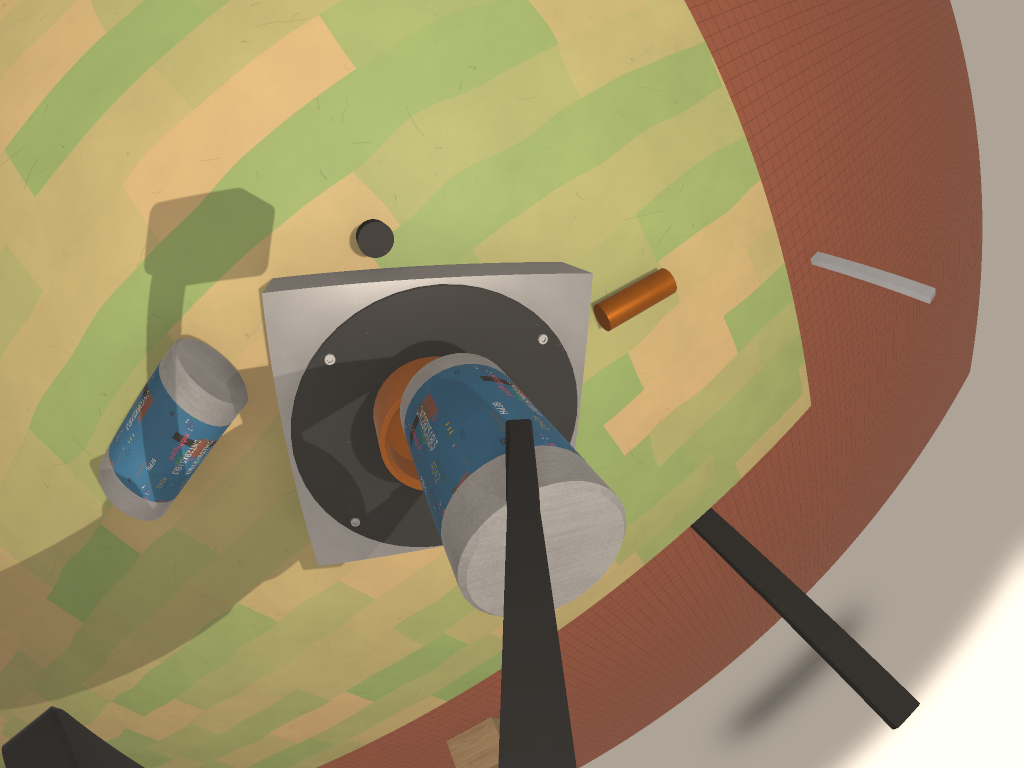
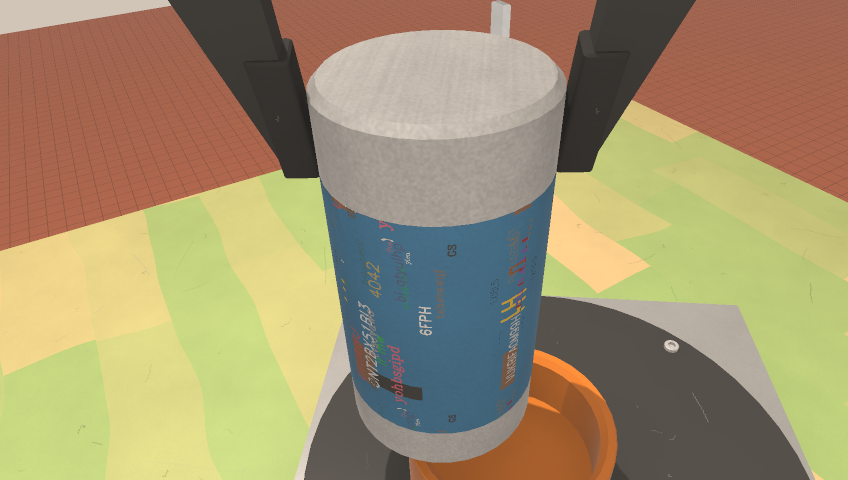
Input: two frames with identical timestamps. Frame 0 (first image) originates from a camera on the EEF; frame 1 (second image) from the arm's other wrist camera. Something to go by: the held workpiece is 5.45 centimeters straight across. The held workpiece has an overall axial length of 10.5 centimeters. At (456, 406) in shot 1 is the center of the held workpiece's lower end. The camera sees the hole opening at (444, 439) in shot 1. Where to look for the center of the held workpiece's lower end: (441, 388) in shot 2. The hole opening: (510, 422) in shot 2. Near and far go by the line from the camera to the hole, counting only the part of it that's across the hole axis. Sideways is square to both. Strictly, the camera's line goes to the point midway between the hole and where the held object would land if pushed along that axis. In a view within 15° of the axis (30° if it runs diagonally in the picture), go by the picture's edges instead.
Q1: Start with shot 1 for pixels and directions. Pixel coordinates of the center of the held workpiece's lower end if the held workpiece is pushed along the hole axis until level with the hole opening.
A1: (452, 398)
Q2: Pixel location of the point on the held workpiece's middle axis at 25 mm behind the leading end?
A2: (471, 431)
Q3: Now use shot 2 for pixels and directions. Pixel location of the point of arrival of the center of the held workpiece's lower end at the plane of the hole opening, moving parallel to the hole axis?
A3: (441, 404)
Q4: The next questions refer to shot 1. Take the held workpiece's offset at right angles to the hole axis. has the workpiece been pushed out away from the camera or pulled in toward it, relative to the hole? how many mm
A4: pulled in toward the camera, 19 mm
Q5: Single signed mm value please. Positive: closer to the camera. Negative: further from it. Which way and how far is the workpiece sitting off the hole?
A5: 19
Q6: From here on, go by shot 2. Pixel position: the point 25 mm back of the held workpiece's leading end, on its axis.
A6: (440, 334)
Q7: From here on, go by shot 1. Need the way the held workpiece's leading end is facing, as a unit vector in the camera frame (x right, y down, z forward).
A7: [-0.35, -0.39, 0.85]
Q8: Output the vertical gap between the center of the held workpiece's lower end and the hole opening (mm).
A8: 8 mm
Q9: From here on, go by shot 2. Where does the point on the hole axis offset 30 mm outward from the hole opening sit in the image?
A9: (516, 358)
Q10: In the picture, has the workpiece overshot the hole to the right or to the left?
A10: It has overshot to the left.
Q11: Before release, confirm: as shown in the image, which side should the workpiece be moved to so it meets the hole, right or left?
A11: Right
